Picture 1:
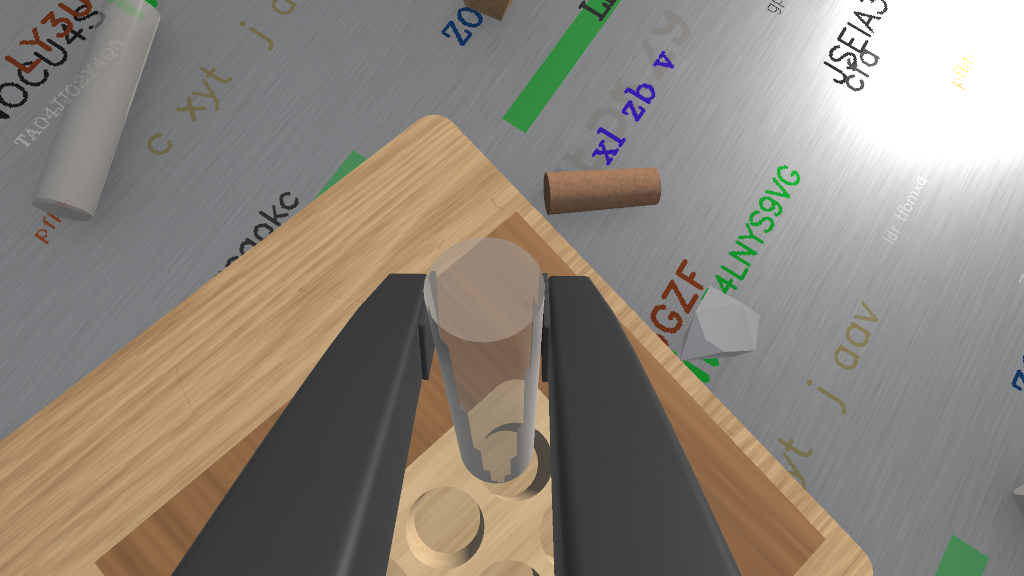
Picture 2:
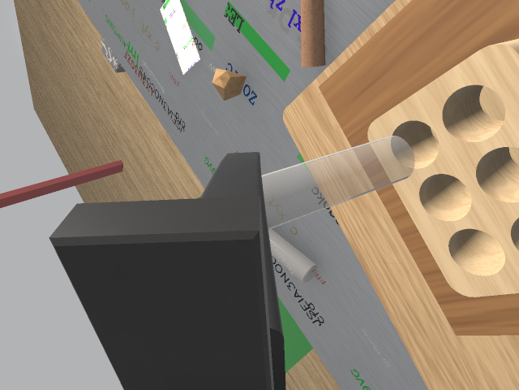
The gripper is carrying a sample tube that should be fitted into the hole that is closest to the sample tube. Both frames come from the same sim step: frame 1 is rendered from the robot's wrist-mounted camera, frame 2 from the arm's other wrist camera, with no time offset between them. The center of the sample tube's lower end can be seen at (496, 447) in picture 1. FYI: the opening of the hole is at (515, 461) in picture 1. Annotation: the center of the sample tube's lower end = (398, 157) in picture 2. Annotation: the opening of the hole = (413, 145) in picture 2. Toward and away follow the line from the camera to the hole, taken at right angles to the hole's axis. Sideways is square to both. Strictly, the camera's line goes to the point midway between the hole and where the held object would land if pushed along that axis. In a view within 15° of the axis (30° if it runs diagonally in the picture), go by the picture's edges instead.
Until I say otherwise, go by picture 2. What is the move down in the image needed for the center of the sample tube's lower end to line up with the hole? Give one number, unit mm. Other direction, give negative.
-1.5

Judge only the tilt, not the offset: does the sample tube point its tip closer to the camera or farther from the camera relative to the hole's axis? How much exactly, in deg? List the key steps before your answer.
If it were straight, the sample tube would be seen about 33° from end-on
It's seen about 47° from end-on
Its rear end leans 47 - 33 = 14° farther from the camera, so its tip points closer to the camera
So: 14 degrees closer

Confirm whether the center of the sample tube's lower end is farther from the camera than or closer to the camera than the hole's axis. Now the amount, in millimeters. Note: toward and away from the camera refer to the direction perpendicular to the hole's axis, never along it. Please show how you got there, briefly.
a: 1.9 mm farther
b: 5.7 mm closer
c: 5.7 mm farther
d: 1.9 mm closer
Tip at (398, 157), hole at (413, 145)
Gap along the axis ≈ 4.4 mm
Pushed straight in, it lands at (403, 154)
Its miss has a component of 13.4 px farther from the camera
Scale that way ≈ 2.35 px/mm
Offset = 13.4 / 2.35 = 5.7 mm
So: c
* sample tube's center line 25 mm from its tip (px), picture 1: (494, 412)
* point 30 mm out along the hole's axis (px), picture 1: (526, 459)
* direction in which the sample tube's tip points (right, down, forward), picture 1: [0.00, 0.50, 0.87]
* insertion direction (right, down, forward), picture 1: [-0.07, 0.25, 0.96]
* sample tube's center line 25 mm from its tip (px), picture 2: (347, 174)
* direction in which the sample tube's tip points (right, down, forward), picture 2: [0.89, -0.29, 0.35]
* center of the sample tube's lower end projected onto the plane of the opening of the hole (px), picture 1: (495, 448)
